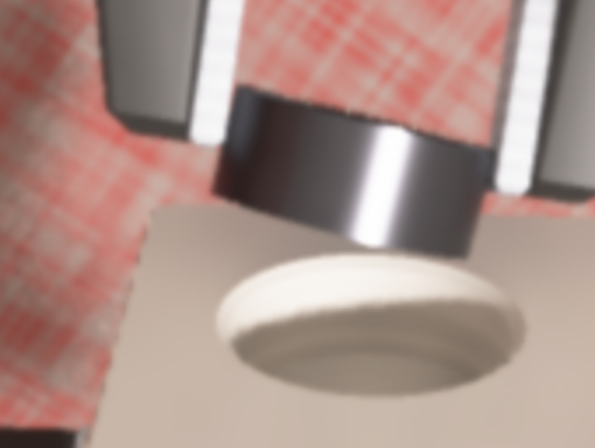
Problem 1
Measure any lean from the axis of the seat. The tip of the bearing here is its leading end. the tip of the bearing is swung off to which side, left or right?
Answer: left

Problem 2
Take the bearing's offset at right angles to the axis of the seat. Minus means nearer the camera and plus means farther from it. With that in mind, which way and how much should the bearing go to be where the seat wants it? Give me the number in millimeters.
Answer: -7.0 mm

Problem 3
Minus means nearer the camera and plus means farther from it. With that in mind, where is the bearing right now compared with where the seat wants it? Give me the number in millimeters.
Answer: +7.0 mm

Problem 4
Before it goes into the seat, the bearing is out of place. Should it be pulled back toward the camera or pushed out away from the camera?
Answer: Pulled back

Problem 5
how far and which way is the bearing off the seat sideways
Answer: 2.5 mm left

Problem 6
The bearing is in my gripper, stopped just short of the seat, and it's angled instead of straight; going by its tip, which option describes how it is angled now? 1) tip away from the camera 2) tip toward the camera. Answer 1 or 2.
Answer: 2

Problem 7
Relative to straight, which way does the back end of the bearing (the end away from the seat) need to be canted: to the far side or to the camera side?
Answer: Camera side

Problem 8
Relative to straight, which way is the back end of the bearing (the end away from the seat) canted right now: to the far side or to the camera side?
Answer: Far side
